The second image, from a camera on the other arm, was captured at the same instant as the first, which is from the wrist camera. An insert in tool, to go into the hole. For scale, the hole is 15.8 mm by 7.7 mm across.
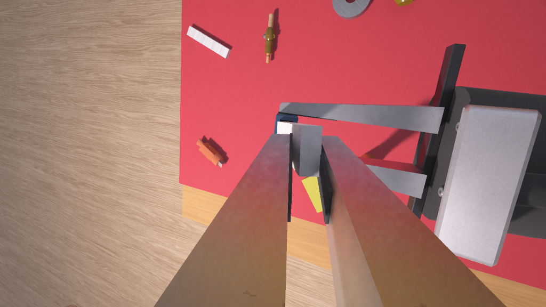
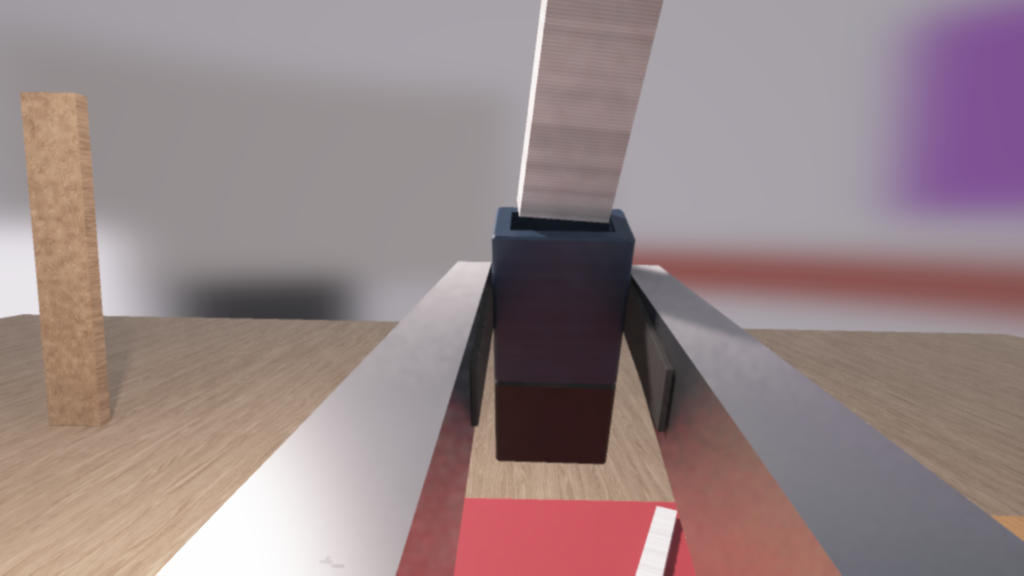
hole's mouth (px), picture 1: [284, 133]
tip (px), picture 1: [282, 133]
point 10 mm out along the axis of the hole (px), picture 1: [284, 136]
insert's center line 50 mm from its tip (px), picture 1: [293, 141]
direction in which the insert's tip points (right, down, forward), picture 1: [-0.06, -0.13, 0.99]
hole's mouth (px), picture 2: [561, 221]
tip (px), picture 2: [562, 210]
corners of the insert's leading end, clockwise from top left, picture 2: [517, 199], [601, 205], [608, 222], [519, 216]
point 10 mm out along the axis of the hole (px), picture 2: [565, 157]
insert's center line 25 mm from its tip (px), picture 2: [593, 37]
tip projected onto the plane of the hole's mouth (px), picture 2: [561, 217]
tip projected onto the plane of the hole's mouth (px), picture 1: [282, 133]
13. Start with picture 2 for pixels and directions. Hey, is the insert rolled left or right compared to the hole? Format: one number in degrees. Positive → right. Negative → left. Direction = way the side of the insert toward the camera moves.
5
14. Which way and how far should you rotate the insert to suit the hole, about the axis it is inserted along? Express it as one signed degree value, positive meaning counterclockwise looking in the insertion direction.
-5°
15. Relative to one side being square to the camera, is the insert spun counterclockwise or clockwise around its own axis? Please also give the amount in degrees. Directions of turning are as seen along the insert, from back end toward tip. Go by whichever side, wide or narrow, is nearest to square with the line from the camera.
counterclockwise, 12°
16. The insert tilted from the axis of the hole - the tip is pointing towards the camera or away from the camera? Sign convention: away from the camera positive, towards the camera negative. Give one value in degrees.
6
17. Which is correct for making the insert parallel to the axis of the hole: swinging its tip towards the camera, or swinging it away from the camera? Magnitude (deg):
towards, 6°
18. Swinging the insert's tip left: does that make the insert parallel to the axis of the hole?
no
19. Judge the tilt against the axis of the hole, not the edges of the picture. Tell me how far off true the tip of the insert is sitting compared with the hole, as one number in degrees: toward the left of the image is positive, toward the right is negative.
7°
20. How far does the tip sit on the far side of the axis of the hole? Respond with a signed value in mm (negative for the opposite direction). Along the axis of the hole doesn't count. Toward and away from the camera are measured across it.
1.6
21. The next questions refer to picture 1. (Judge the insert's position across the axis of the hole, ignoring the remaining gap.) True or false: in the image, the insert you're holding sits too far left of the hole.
True
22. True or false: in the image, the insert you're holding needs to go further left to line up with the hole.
False
